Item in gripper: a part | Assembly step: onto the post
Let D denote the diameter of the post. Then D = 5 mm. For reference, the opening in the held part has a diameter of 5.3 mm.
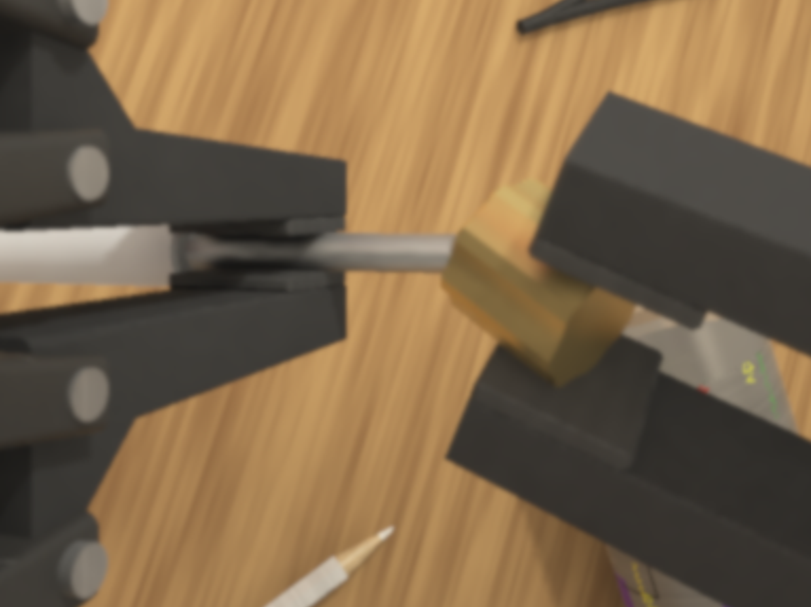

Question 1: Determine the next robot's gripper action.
Tilt the part's rear end 32° toward the top of the picture and 15° to the far side, pivoting on its leading end. Move the part 1 mm toward the bottom of the picture and 31 mm to the far side. Then push it straight on.
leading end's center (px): (492, 240)
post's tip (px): (454, 254)
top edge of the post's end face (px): (455, 234)
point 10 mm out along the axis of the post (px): (532, 255)
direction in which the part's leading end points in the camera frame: [-0.72, -0.52, 0.46]
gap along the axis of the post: 13 mm
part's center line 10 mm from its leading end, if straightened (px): (597, 242)
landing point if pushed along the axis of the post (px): (359, 239)
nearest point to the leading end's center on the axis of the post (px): (560, 255)
